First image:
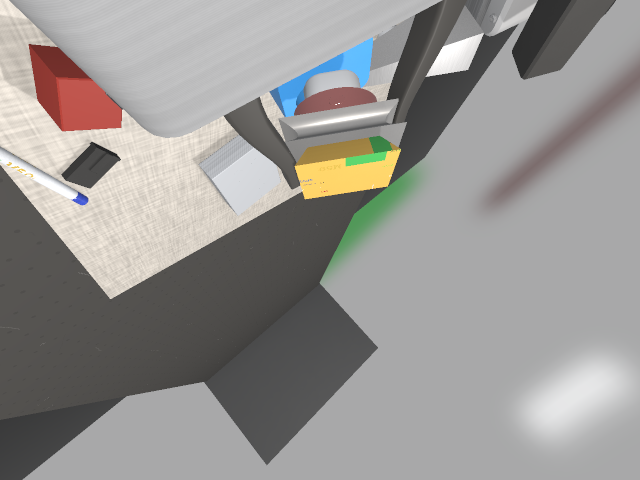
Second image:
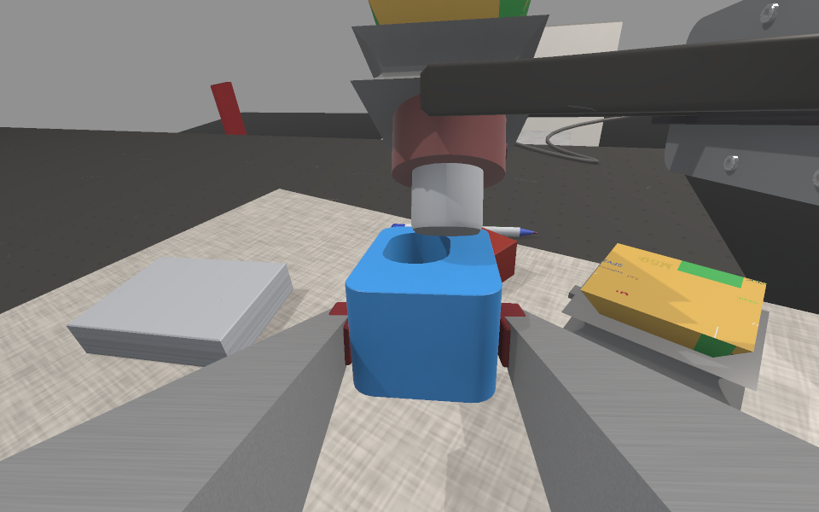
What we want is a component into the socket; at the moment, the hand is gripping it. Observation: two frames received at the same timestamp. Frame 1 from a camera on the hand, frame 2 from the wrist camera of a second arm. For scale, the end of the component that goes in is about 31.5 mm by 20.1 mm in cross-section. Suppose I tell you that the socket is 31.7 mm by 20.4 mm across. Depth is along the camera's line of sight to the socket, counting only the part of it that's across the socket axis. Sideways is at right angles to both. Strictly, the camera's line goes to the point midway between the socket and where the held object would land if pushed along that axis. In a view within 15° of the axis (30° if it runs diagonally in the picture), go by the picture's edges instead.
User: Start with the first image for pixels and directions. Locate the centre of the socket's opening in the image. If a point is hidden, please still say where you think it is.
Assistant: [319, 92]

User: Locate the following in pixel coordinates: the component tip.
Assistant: [331, 84]

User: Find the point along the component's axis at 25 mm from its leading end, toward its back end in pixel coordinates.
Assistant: [337, 124]

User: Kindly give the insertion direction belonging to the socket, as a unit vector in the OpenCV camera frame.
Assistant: [-0.49, -0.85, 0.22]

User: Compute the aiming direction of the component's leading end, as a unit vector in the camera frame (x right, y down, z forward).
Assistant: [-0.14, -0.97, 0.22]

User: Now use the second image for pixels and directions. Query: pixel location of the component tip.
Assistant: [446, 231]

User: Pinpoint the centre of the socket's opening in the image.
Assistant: [418, 246]

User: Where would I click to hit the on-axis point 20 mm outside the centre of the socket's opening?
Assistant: [417, 182]

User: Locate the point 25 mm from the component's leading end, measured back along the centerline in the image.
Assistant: [448, 148]

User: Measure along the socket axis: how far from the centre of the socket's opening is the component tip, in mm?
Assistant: 6 mm

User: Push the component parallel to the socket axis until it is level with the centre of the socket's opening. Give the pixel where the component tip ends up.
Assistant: [446, 251]

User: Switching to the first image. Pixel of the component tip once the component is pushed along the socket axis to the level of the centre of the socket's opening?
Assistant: [325, 77]

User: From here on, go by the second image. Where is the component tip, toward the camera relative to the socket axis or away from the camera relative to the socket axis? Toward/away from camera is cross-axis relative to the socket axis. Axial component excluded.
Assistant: Toward

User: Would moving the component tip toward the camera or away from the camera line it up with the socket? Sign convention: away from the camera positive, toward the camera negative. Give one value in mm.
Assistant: 5

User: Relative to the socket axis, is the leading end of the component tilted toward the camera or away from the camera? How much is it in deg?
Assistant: Toward, 21°

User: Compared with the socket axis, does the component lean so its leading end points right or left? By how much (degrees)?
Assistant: Left, 1°

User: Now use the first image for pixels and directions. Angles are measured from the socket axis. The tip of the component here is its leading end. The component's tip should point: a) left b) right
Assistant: a

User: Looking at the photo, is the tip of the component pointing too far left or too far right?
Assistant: It's pointing too far right.
